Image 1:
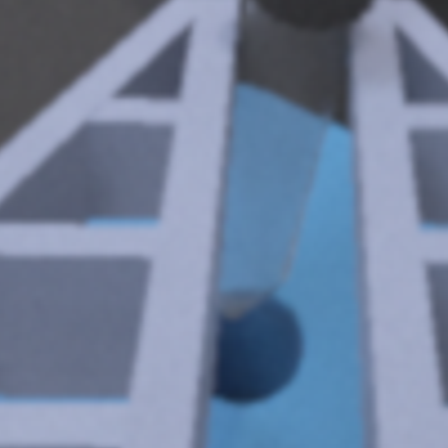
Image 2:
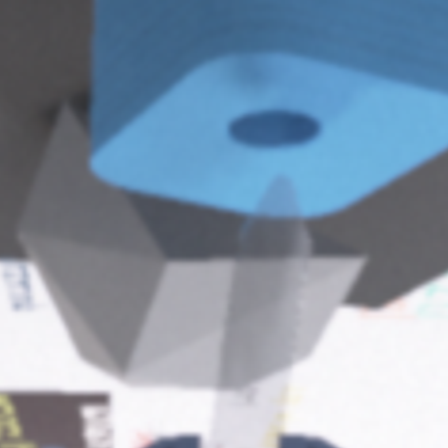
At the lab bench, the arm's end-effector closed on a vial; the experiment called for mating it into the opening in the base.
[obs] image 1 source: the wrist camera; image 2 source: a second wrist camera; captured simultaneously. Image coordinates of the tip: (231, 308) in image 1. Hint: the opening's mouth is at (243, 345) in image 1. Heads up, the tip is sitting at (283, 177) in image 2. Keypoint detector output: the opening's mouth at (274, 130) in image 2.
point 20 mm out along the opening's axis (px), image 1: (241, 232)
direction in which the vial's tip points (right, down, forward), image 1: [-0.17, 0.76, 0.63]
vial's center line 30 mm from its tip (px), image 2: (246, 427)
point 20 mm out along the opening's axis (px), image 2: (275, 291)
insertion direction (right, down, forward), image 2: [0.00, -0.97, 0.25]
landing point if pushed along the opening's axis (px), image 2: (283, 133)
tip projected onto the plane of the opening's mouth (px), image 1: (232, 338)
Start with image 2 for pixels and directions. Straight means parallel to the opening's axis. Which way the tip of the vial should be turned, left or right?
It should be turned to the left.
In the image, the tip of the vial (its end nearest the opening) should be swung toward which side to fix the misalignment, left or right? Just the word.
left
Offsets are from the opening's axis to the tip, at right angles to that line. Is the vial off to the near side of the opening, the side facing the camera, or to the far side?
far
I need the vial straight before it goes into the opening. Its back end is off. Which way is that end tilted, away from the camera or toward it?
Away from the camera.
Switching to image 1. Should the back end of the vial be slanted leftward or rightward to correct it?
It should be slanted leftward.
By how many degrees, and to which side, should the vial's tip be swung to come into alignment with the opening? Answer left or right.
9 degrees, right
